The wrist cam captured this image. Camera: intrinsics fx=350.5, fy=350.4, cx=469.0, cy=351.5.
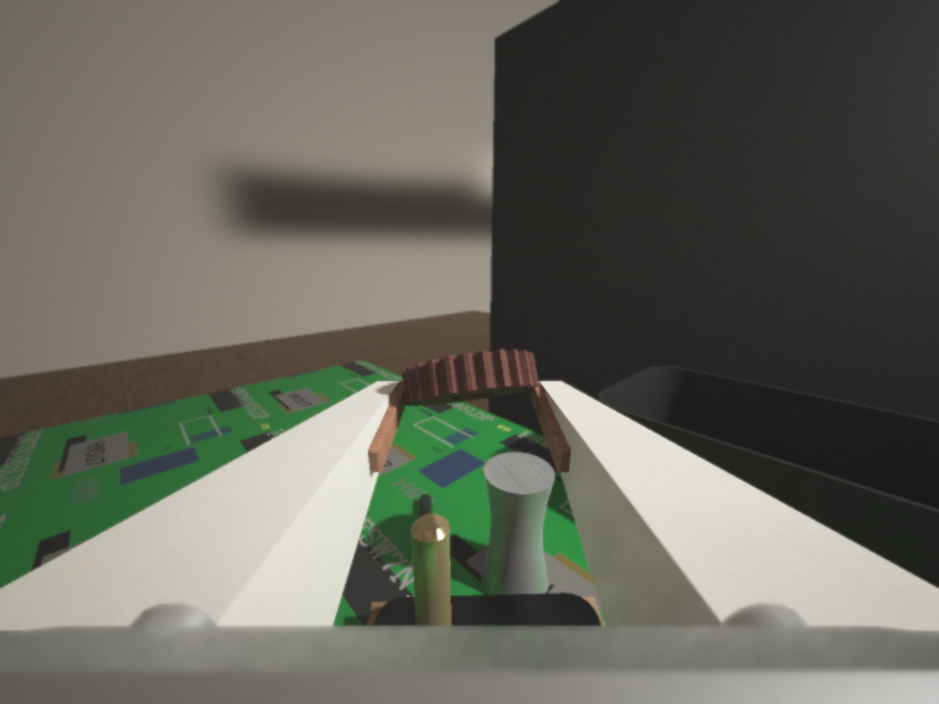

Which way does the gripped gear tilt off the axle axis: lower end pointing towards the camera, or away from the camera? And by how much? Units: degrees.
27° towards
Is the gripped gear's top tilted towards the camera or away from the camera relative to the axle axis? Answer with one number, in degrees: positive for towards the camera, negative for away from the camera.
-27
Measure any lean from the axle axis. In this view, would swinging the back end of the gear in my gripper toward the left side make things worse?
Yes
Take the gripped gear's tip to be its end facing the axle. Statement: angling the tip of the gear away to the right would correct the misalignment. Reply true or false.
false
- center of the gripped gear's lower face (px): (472, 396)
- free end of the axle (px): (430, 522)
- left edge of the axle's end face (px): (417, 522)
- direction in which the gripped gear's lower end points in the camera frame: [0.14, 0.97, -0.20]
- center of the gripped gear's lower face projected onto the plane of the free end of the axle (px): (471, 520)
